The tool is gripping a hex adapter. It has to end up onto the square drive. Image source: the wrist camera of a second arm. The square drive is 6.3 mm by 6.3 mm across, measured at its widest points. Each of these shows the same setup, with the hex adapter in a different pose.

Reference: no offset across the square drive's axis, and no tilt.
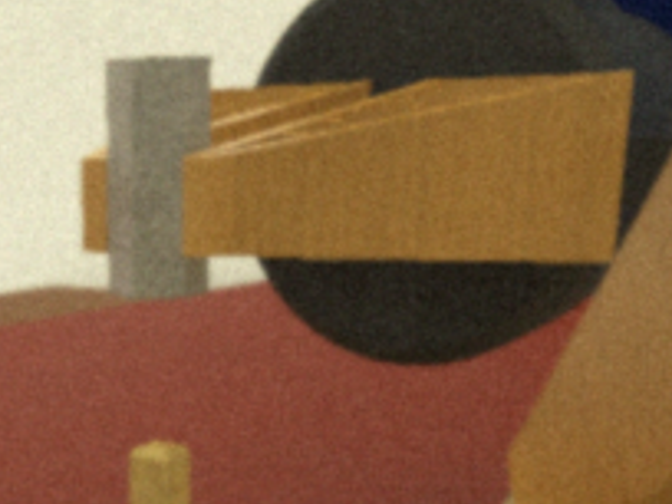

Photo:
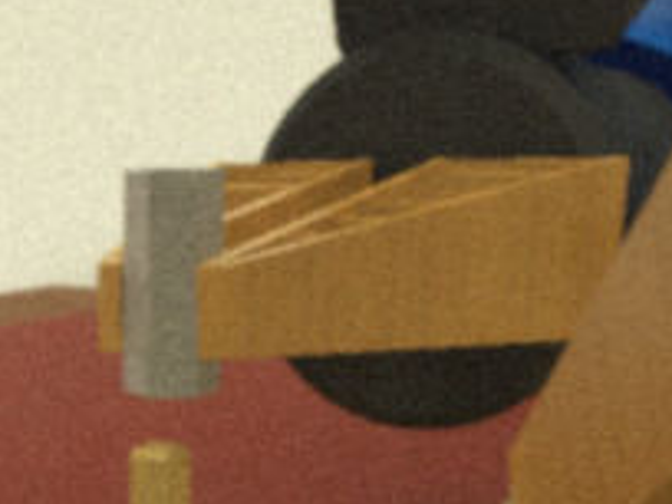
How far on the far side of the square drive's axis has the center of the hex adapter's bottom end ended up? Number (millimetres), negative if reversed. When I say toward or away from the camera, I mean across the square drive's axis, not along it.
3.1
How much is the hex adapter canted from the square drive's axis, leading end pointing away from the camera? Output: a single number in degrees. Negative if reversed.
0
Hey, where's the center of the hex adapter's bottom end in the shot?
(171, 390)

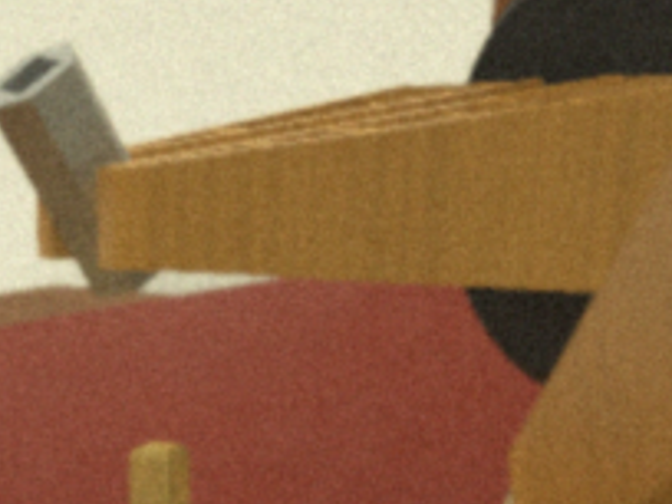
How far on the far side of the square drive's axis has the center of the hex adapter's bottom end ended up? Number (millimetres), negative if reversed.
0.8
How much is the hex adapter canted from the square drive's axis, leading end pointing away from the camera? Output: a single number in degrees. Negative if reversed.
25
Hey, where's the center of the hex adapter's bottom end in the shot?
(134, 267)

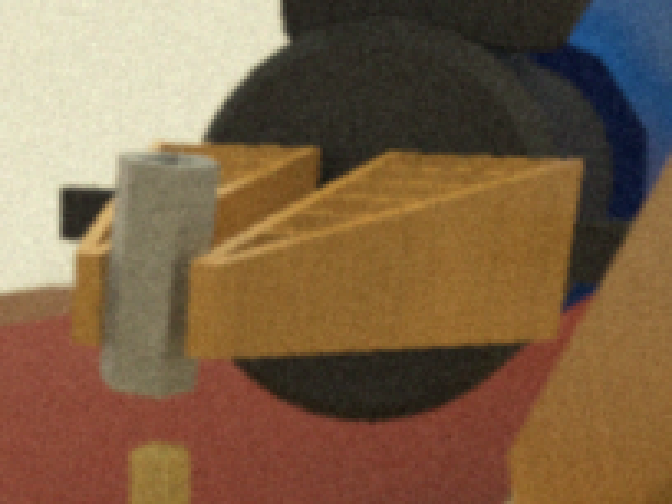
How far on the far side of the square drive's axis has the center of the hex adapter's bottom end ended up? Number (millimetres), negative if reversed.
-1.8
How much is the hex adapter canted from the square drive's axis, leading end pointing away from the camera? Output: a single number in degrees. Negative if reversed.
6
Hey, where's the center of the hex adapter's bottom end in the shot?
(146, 383)

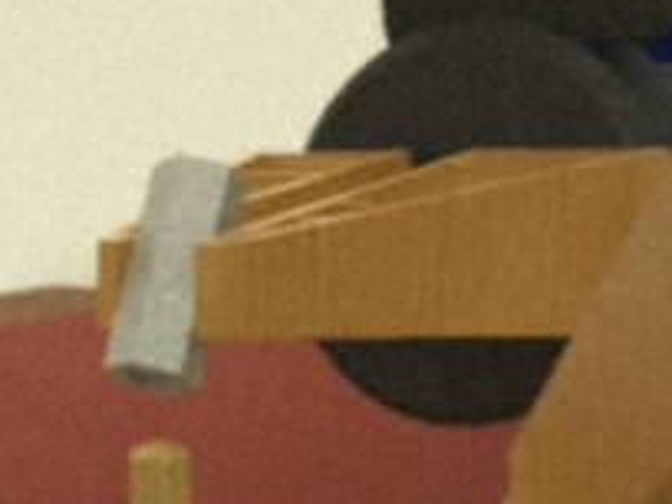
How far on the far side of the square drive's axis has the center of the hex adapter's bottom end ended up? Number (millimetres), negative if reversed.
-1.1
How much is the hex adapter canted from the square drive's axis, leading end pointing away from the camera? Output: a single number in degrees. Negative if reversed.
-25
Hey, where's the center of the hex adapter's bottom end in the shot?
(150, 380)

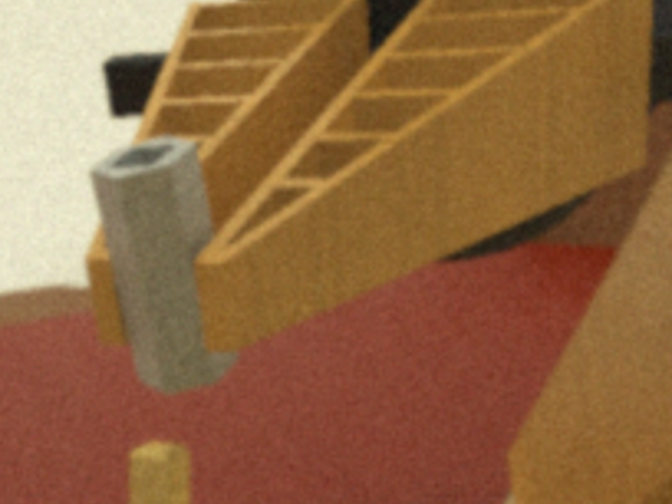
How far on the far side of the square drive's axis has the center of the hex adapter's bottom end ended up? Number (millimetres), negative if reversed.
-3.4
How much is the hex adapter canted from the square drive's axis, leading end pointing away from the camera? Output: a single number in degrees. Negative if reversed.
15
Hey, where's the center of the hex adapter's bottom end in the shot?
(189, 371)

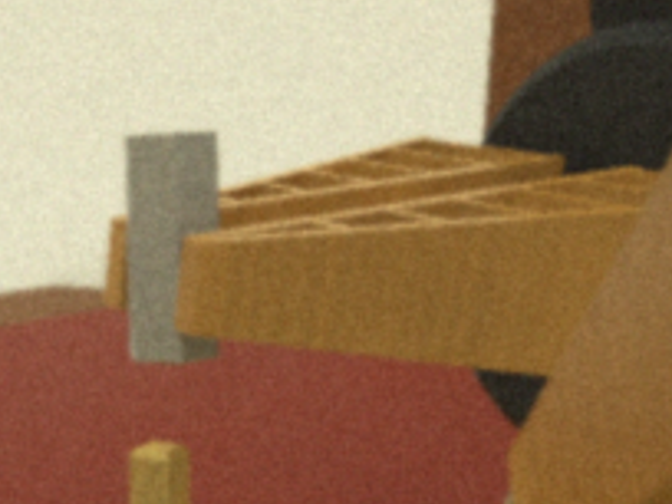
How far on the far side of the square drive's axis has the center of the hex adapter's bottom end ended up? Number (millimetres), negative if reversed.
4.3
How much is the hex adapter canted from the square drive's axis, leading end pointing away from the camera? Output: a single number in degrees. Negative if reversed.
-1
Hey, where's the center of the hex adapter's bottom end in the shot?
(174, 356)

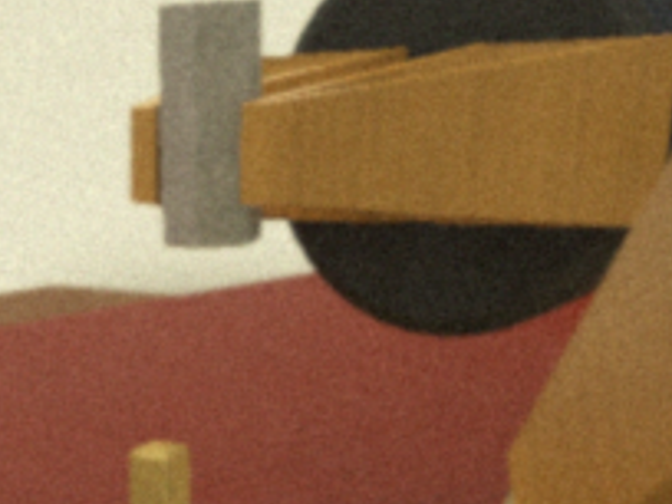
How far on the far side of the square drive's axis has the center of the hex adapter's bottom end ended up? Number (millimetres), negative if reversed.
2.3
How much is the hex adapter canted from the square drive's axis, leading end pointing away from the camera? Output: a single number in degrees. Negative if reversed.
2
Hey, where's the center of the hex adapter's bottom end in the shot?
(212, 242)
